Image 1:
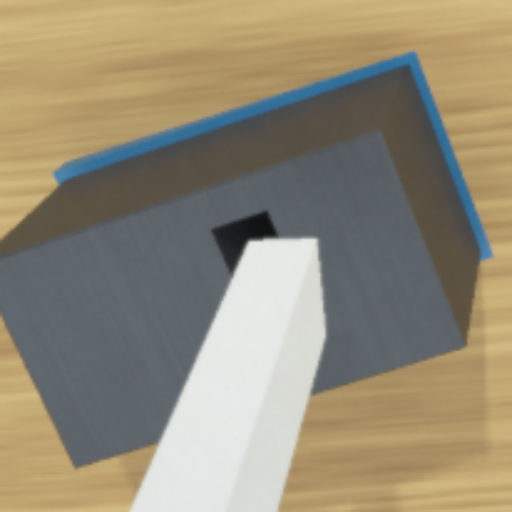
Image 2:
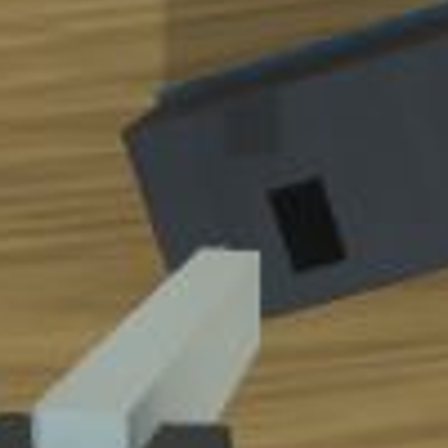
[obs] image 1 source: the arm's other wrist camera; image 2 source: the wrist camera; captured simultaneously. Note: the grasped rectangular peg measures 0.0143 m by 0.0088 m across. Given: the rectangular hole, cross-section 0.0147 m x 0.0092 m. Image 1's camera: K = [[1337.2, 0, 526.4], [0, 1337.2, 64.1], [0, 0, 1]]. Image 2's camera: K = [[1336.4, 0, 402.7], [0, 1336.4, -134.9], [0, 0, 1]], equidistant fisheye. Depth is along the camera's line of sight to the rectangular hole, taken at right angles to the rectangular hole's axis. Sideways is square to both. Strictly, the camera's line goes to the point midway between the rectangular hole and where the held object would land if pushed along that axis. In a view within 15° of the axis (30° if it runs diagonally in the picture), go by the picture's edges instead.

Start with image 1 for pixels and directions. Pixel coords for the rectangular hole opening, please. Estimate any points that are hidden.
x=257, y=263
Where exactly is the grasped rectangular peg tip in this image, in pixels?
x=288, y=288
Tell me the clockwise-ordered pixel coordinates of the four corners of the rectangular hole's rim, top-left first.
x=210, y=228, x=267, y=210, x=303, y=296, x=247, y=314
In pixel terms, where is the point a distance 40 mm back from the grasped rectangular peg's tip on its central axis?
x=223, y=471
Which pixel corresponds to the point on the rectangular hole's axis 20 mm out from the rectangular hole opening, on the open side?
x=224, y=321
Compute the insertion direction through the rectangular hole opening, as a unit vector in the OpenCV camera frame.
[0.03, -0.25, 0.97]
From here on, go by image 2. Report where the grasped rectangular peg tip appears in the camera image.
x=230, y=296
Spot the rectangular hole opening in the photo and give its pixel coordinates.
x=307, y=225
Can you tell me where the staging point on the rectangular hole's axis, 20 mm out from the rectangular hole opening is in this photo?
x=296, y=257
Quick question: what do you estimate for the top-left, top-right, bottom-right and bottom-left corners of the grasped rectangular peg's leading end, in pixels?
x=200, y=248, x=259, y=250, x=260, y=344, x=201, y=341
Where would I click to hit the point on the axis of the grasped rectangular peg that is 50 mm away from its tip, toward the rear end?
x=156, y=392
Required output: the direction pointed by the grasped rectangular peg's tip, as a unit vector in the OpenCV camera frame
[0.04, 0.10, 0.99]
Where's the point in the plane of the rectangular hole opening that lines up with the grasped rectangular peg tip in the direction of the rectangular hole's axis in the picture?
x=249, y=258
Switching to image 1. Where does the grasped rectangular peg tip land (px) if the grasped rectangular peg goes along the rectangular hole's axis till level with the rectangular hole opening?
x=318, y=226
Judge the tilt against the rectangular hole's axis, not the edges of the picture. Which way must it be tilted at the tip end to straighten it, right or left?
right
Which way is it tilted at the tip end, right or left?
left
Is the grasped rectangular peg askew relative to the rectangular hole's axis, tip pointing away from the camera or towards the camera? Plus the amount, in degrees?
Towards, 3°
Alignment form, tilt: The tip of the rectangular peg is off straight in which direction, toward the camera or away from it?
The tip is off straight by 3° toward the camera.
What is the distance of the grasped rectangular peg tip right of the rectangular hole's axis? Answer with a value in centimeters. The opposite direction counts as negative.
0.55
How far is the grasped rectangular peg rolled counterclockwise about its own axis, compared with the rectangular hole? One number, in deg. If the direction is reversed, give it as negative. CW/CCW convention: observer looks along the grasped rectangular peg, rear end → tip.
-17
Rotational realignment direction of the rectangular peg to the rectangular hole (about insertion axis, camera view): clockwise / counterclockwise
counterclockwise
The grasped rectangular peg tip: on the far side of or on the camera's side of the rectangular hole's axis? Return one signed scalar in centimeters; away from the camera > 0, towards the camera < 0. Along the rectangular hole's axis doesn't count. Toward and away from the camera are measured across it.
-0.97
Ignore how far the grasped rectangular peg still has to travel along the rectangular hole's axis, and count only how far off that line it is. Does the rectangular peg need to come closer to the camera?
No.
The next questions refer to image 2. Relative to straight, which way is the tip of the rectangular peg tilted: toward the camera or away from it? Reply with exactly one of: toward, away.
away
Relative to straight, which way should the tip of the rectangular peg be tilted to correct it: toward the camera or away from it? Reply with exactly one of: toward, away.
toward
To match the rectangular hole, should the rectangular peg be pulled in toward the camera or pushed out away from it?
Pulled in
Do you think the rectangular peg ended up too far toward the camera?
No
